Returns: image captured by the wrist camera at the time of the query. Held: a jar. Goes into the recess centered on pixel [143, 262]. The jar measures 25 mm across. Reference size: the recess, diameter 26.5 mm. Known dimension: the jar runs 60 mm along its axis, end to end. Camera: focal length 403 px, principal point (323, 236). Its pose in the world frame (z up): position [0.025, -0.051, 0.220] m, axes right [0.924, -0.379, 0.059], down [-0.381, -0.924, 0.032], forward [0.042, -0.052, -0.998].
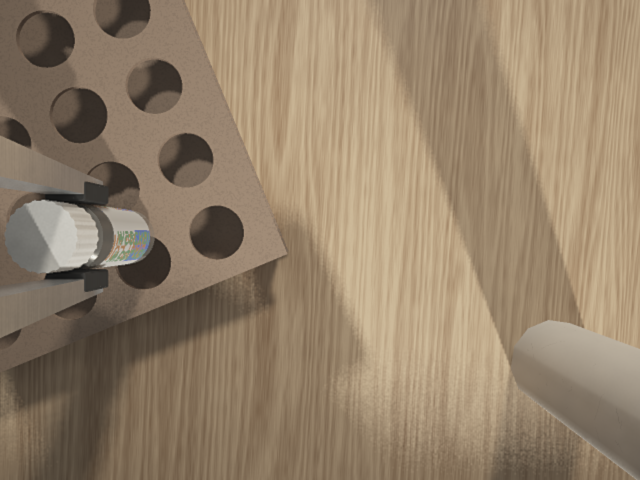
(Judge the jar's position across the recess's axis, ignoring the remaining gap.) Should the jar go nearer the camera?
Yes
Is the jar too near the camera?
No
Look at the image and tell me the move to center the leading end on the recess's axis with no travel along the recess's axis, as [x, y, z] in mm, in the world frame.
[-0.2, -13.4, 0.0]
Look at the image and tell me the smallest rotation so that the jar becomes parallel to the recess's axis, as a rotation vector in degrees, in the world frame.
[3, 2, 0]
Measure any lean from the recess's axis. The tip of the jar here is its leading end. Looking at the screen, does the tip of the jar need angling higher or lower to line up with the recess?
Higher
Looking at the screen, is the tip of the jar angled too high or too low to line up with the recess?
Too low
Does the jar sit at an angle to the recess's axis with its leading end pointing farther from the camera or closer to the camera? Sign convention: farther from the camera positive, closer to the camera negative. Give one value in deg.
-3
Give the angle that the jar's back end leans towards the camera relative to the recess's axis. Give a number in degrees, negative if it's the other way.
-3
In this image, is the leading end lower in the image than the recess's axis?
No
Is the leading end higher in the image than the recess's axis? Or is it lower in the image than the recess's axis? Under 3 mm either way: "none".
Higher
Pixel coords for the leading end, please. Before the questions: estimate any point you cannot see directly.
(129, 236)
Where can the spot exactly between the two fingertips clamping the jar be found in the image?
(90, 236)
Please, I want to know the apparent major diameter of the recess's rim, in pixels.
56 px
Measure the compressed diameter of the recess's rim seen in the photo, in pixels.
54 px
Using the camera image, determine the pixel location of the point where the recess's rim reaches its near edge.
(170, 257)
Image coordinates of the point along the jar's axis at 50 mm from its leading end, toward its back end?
(60, 236)
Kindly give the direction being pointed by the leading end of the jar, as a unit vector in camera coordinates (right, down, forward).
[0.00, 0.00, 1.00]
